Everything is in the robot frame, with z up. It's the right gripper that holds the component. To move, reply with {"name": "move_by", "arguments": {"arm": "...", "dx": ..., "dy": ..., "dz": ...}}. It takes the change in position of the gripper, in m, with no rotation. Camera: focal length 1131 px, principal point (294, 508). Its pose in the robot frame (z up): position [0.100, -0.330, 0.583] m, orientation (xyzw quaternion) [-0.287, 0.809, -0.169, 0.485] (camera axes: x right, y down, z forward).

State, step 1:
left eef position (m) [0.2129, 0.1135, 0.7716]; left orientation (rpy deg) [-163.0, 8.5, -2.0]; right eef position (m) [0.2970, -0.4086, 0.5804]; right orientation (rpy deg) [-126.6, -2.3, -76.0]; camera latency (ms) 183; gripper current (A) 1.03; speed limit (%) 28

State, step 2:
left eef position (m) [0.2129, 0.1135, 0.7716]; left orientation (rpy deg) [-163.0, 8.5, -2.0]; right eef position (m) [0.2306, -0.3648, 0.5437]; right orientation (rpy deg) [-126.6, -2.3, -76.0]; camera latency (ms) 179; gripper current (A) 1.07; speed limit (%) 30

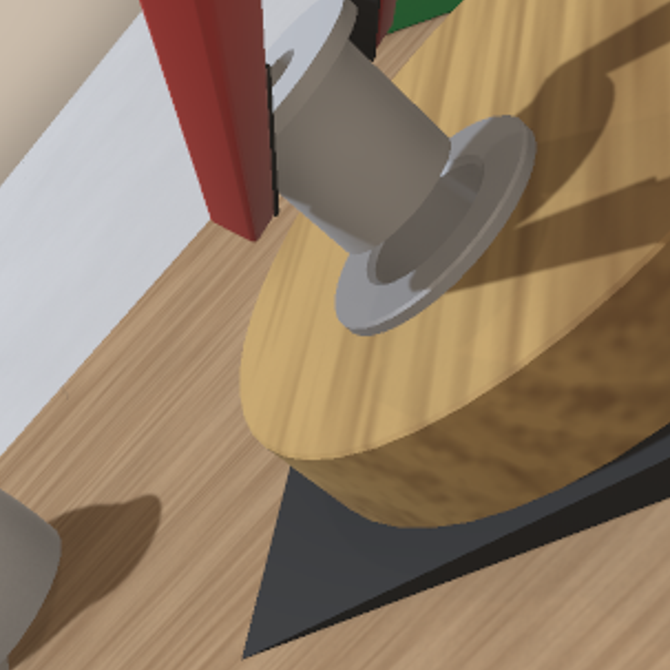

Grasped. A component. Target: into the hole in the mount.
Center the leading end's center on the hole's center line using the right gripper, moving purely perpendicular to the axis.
{"name": "move_by", "arguments": {"arm": "right", "dx": 0.0001, "dy": 0.0000, "dz": 0.0000}}
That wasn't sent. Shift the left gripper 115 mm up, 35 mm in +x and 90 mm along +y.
{"name": "move_by", "arguments": {"arm": "left", "dx": 0.0350, "dy": 0.0900, "dz": 0.1150}}
